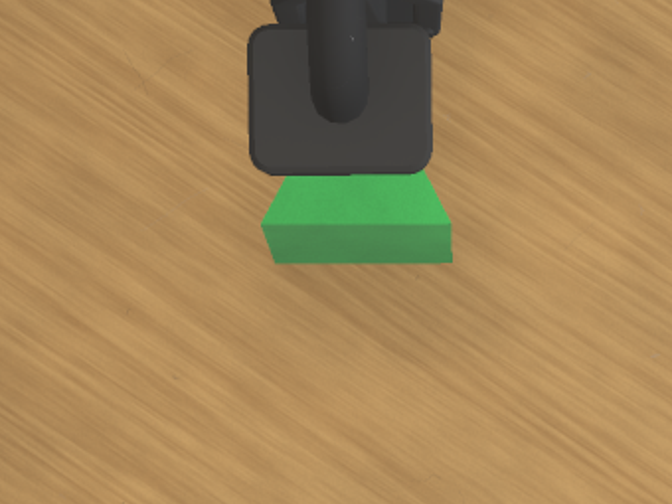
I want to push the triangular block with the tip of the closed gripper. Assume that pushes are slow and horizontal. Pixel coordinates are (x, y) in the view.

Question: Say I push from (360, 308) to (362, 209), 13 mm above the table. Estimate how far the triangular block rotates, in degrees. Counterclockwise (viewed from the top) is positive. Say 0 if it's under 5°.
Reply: 0
